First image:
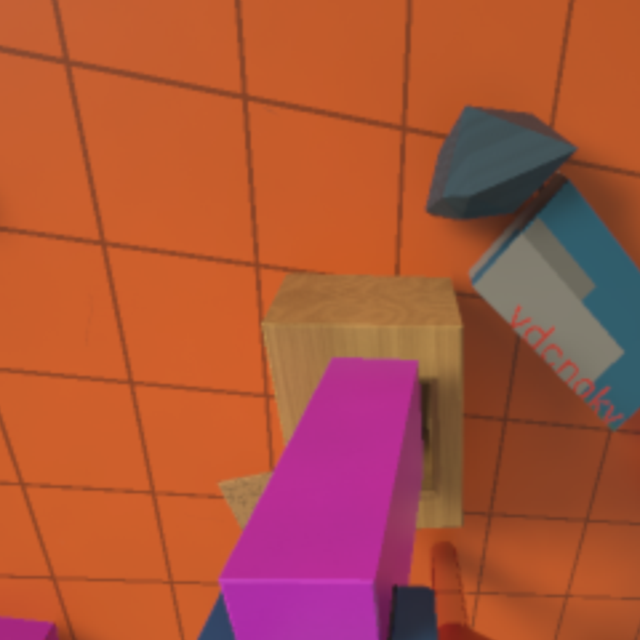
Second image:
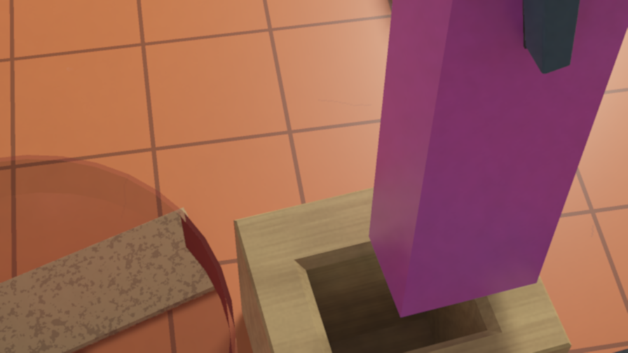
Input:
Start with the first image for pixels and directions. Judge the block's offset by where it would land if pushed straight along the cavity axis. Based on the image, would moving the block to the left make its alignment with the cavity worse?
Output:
Yes
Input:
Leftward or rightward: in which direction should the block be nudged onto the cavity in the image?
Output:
Rightward
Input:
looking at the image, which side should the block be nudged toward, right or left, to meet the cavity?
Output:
right
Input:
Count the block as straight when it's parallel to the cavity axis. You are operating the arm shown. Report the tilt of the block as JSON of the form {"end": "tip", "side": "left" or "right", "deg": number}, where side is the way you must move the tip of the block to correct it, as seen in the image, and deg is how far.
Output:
{"end": "tip", "side": "left", "deg": 5}
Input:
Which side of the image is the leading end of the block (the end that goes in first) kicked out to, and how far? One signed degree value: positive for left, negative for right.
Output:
-5°
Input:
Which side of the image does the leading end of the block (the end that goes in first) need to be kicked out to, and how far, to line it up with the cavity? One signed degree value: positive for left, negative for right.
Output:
5°
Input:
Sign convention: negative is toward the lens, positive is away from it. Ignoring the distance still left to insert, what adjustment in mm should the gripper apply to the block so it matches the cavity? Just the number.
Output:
11
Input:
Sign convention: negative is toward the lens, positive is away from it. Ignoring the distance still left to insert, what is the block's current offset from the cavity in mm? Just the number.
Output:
-11
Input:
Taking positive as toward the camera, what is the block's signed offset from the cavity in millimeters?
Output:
+11 mm
